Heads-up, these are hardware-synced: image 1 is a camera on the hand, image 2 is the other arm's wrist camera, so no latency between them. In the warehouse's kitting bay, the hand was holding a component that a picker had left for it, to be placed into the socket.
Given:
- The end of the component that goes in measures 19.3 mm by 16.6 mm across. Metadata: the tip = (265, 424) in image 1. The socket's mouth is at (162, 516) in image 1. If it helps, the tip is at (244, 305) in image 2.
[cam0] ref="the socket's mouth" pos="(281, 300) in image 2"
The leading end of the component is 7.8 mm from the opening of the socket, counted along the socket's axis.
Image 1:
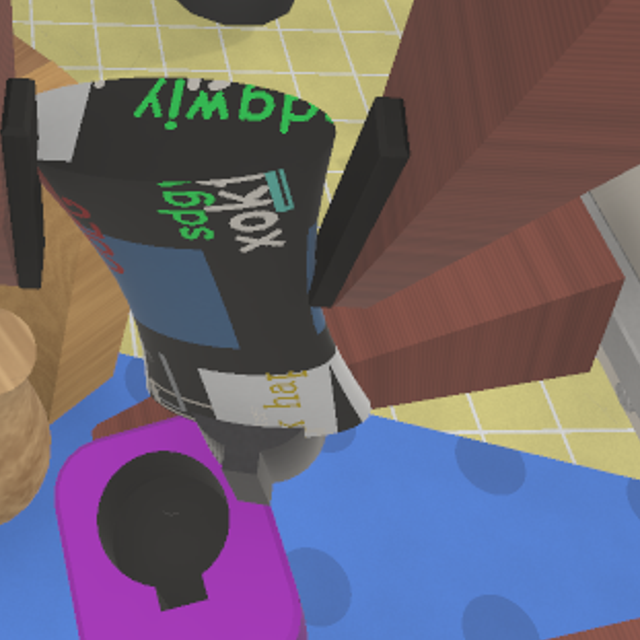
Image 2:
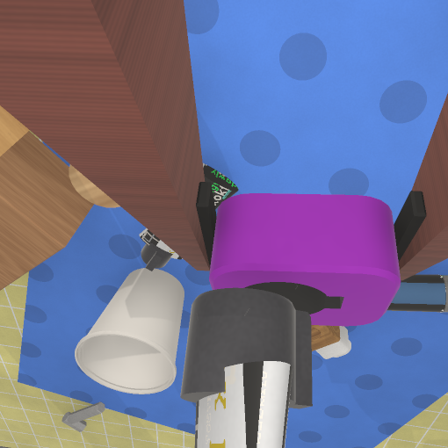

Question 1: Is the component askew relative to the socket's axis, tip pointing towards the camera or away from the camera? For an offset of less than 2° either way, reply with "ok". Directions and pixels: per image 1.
ok
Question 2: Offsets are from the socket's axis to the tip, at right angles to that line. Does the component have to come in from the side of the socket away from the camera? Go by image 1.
Yes
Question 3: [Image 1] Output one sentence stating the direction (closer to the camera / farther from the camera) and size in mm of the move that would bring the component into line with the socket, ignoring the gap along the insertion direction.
Move it 4.2 mm closer to the camera.
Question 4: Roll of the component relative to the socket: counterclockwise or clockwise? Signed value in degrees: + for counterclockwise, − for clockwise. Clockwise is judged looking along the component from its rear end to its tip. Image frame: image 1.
-25
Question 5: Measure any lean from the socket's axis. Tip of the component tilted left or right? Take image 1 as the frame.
Right
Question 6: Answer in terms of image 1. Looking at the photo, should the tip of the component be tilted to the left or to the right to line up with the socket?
To the left.
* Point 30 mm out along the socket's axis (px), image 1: (120, 442)
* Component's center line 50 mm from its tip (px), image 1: (202, 253)
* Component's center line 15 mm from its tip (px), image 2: (237, 406)
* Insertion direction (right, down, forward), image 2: [0.06, -0.84, 0.54]
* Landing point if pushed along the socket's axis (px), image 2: (247, 261)
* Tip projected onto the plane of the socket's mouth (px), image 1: (269, 444)
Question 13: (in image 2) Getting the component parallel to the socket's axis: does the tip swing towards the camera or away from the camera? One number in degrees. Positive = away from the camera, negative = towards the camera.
+2
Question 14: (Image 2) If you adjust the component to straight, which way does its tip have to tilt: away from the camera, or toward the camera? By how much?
Away from the camera, 2 degrees
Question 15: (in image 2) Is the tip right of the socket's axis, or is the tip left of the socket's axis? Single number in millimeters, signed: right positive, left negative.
-6.7
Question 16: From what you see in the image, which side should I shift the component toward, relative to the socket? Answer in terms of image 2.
The right
